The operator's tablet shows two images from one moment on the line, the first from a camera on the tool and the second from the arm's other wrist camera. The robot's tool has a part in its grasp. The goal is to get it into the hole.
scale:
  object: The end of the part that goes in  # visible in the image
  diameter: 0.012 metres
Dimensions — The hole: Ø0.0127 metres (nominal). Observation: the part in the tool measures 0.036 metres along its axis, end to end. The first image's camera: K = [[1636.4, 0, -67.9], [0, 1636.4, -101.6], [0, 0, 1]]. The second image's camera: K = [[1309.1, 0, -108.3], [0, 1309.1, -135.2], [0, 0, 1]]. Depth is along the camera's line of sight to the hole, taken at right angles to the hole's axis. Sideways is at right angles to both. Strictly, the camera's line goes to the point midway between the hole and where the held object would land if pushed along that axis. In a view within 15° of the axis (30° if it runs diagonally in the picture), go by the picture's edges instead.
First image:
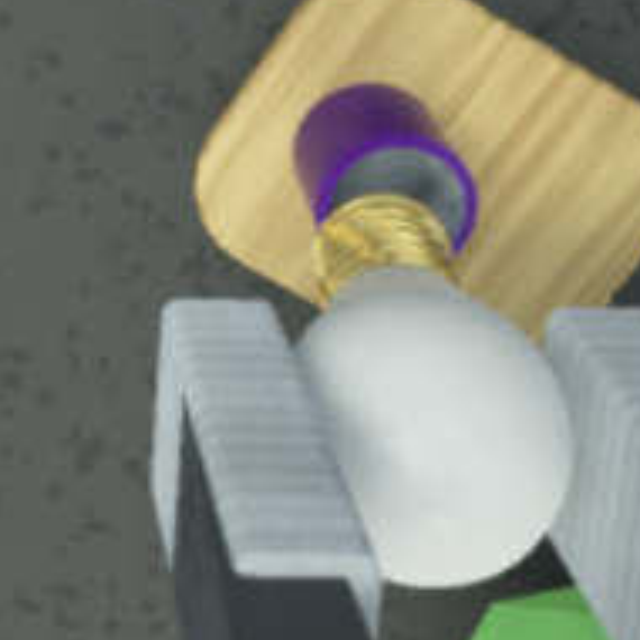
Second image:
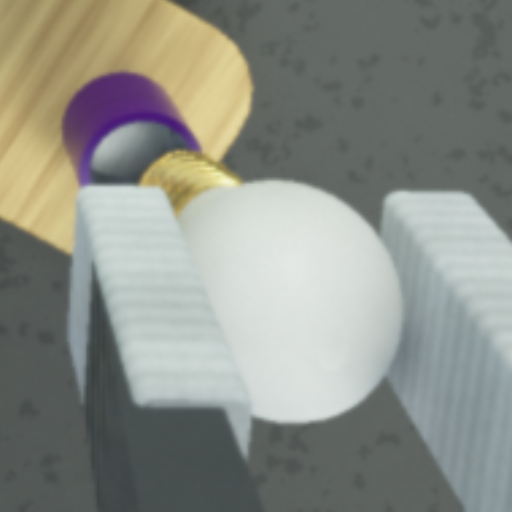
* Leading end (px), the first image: (381, 247)
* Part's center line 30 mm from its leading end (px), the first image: (426, 471)
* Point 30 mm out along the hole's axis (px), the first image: (488, 385)
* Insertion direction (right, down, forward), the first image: [0.04, -0.27, 0.96]
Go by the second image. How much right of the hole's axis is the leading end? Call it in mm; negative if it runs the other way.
2.8
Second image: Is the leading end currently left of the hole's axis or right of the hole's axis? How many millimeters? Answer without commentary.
Right, 2.8 mm
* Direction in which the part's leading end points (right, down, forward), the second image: [-0.14, -0.12, 0.98]
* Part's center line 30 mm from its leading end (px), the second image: (301, 320)
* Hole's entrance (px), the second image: (142, 171)
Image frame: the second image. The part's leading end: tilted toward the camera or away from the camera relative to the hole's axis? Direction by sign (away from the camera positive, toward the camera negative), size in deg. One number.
1.5
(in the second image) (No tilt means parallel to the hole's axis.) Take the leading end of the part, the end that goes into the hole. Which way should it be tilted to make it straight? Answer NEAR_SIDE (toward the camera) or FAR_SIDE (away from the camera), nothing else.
NEAR_SIDE
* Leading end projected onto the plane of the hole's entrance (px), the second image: (167, 169)
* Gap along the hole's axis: 7.4 mm
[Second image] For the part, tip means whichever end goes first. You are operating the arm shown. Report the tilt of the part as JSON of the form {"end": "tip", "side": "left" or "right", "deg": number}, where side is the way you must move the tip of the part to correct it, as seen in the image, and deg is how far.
{"end": "tip", "side": "right", "deg": 7.8}
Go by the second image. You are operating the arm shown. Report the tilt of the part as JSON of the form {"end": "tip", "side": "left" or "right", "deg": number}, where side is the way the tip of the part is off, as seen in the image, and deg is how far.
{"end": "tip", "side": "left", "deg": 7.8}
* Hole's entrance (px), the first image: (396, 209)
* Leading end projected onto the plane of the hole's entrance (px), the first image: (364, 210)
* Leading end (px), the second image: (183, 198)
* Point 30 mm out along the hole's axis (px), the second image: (210, 307)
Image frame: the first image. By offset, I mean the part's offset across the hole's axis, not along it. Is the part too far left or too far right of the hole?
left
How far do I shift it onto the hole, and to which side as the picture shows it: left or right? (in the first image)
2.8 mm to the right
